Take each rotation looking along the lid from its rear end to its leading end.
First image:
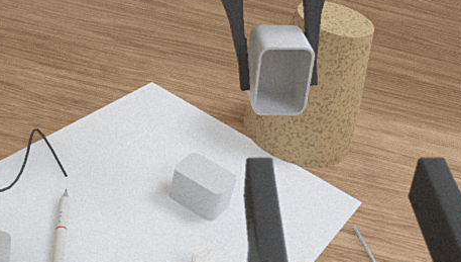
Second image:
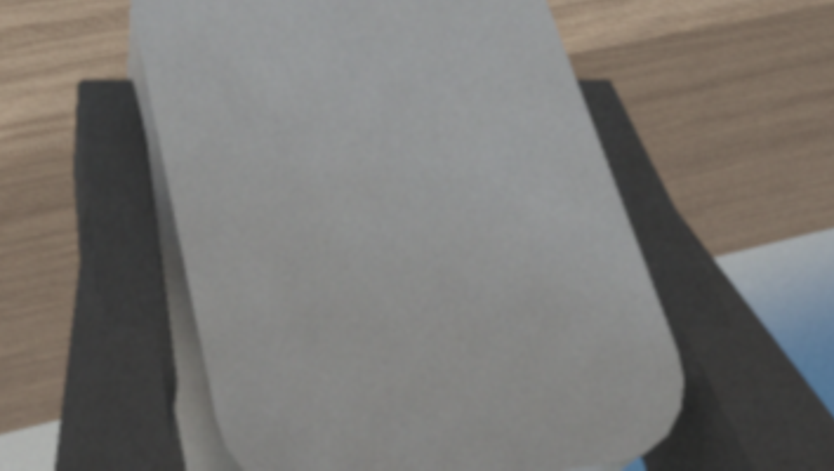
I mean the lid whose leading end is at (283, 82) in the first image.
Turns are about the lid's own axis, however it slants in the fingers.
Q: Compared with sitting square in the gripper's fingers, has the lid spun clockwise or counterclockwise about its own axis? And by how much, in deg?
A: 7.3° counterclockwise

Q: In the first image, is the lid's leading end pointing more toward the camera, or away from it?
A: Toward

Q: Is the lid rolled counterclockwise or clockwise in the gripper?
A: Counterclockwise

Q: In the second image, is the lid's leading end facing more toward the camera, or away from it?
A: Away
